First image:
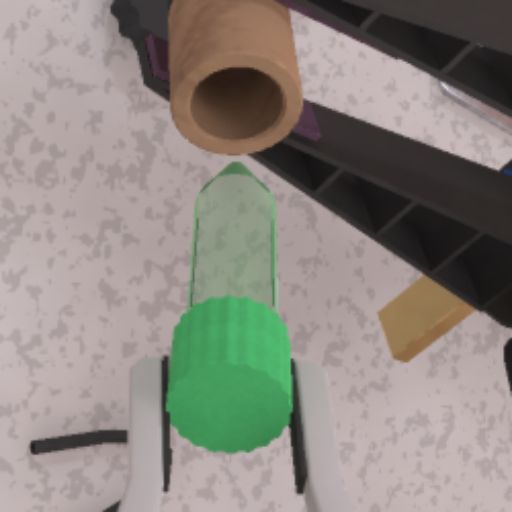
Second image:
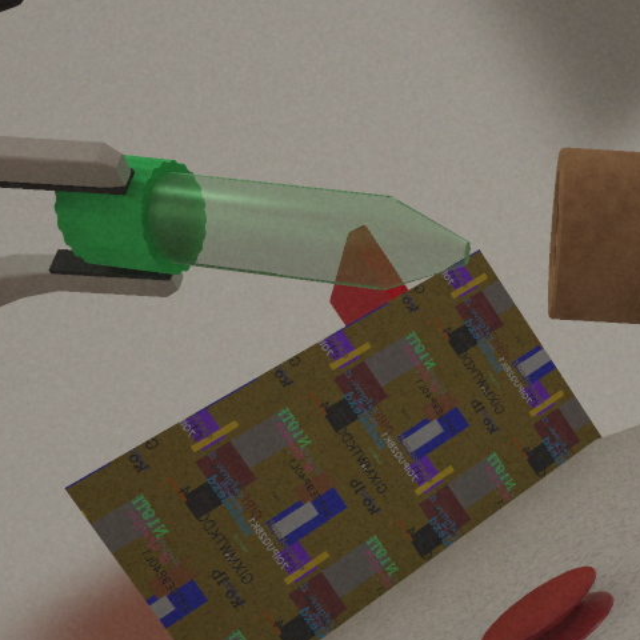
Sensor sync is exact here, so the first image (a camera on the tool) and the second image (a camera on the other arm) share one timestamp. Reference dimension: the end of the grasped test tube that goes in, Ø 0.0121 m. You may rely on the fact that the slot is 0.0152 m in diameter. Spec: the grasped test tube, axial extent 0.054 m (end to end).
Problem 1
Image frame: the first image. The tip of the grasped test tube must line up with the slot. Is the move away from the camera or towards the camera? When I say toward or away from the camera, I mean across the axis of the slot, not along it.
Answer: towards

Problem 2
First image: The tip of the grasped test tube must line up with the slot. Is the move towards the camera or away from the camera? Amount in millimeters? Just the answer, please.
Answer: 4 mm towards

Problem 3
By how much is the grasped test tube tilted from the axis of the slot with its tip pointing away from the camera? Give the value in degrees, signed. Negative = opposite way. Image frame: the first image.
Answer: +10

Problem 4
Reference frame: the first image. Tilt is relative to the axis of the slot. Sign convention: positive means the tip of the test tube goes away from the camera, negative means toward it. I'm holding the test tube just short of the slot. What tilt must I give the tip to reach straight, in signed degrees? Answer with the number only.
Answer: -10

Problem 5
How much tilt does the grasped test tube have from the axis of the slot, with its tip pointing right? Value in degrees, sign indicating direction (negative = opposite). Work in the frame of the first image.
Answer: +3

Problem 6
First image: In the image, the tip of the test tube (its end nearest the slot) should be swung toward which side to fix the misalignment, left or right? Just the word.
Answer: left
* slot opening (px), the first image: (236, 106)
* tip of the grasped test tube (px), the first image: (236, 169)
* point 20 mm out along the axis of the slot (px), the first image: (244, 190)
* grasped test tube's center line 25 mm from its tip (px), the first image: (233, 264)
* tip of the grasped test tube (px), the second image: (467, 253)
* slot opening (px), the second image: (553, 235)
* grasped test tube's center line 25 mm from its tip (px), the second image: (287, 231)
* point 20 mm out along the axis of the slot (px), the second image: (402, 226)
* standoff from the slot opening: 11 mm
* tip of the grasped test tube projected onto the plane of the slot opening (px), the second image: (553, 258)
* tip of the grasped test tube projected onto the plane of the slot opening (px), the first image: (232, 124)

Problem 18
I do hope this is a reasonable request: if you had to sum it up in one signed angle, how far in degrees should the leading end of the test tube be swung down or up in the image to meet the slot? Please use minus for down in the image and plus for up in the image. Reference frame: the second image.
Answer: +3°

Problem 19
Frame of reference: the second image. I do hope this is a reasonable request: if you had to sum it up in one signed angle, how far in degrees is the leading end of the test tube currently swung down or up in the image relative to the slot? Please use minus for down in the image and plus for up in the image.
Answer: -3°

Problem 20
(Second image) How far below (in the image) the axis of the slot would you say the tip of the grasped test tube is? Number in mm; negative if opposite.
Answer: +3

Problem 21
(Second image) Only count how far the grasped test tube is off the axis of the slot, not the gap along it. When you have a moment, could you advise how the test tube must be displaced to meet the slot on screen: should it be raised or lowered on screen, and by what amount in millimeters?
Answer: Raised, 3 mm

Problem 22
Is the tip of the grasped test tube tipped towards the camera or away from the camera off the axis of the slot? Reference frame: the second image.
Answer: towards
